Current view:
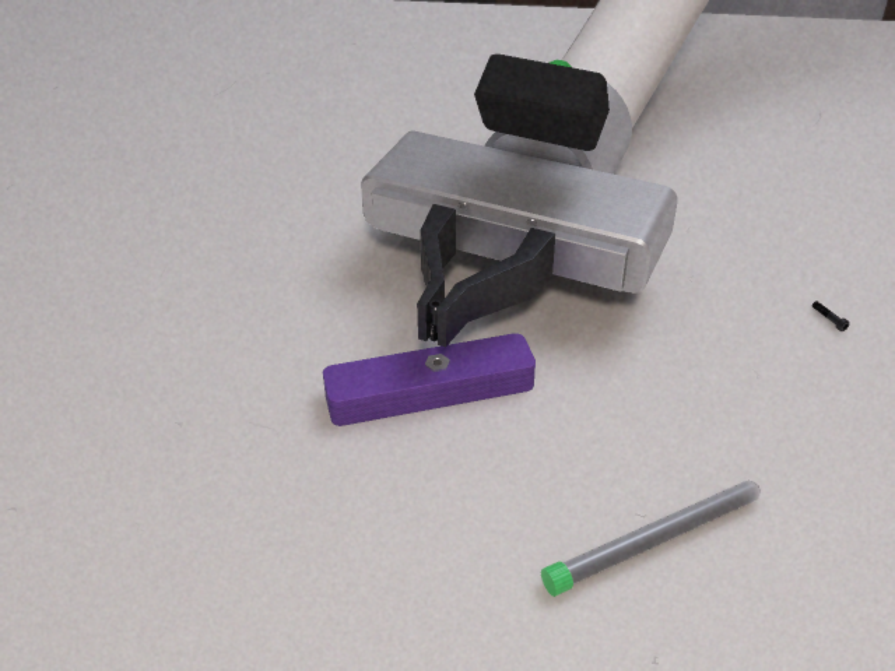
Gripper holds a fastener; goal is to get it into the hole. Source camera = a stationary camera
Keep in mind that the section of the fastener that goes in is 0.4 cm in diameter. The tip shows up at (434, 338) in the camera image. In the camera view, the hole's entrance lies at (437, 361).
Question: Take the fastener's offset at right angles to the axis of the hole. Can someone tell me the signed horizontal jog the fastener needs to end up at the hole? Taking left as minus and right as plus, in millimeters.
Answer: +1.2 mm
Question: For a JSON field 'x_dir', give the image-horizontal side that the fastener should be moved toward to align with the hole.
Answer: right
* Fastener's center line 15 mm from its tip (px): (435, 313)
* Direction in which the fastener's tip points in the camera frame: [-0.04, 0.72, 0.69]
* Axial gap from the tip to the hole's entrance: 12.1 mm
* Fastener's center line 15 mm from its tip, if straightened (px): (433, 311)
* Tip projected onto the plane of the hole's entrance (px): (434, 359)
